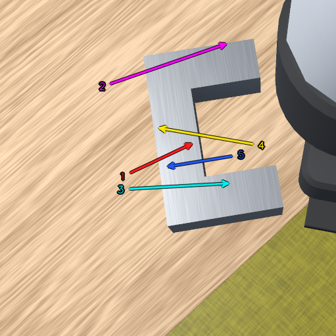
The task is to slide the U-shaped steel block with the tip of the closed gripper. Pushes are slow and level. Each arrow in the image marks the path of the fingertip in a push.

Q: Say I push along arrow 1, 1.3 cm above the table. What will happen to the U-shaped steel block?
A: It slides along with almost no turn.
